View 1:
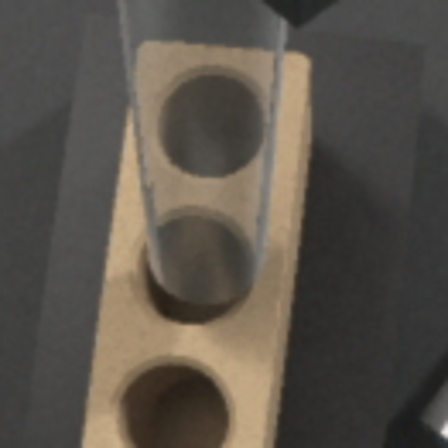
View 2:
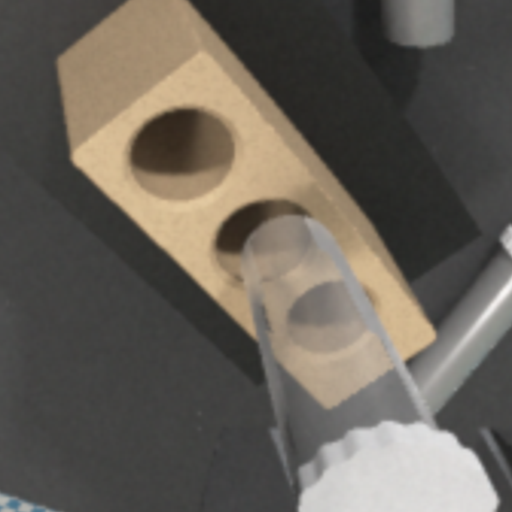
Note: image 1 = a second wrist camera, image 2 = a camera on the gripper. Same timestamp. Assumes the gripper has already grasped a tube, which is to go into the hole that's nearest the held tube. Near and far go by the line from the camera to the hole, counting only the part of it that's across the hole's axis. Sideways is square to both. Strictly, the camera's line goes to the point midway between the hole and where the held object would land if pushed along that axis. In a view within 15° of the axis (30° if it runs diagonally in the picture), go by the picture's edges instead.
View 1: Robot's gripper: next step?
Swing the tube's rear end 5 degrees left and 16 degrees down in the image, pivoting on its tip. Shift the tube 5.1 mm left and 0.8 mm down in the image. Then slide it straight in.
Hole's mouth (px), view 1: (191, 268)
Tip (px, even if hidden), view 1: (206, 254)
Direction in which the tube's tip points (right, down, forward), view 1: [0.00, 0.32, 0.95]
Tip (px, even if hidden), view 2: (290, 261)
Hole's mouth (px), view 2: (264, 246)
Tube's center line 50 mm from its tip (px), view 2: (321, 340)
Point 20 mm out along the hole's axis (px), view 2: (283, 289)
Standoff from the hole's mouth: 14.2 mm
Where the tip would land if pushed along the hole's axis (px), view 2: (276, 232)
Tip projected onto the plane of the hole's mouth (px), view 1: (213, 264)

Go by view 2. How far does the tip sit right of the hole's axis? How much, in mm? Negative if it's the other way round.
+4.4
